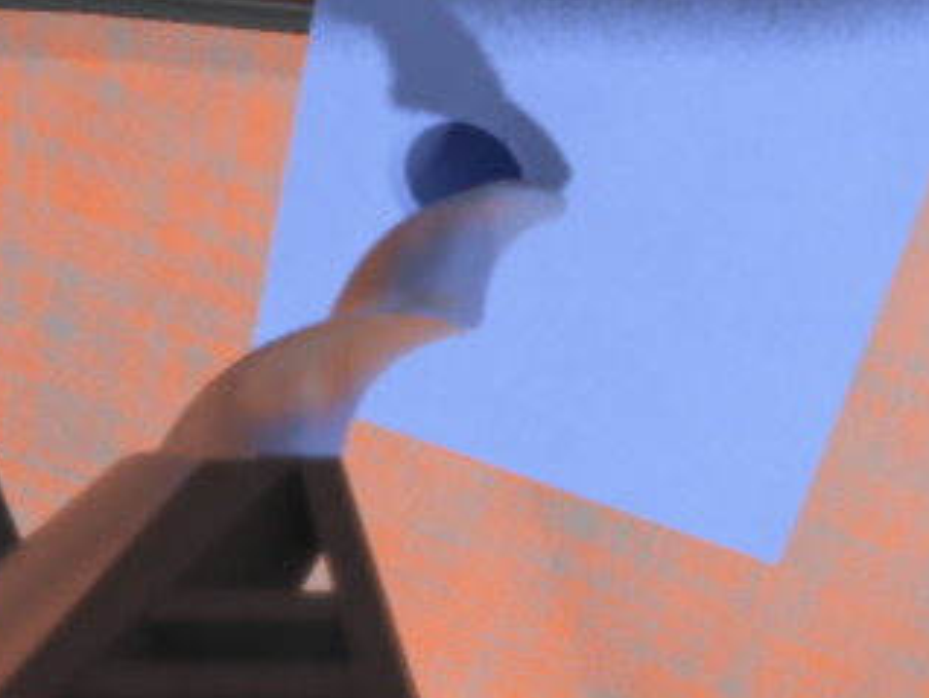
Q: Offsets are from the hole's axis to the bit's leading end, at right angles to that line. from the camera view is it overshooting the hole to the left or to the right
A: to the right

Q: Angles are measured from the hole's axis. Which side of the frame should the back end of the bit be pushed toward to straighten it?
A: Right

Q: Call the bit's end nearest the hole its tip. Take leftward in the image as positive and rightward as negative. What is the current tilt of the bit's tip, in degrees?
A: -5°

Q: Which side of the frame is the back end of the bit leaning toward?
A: Left
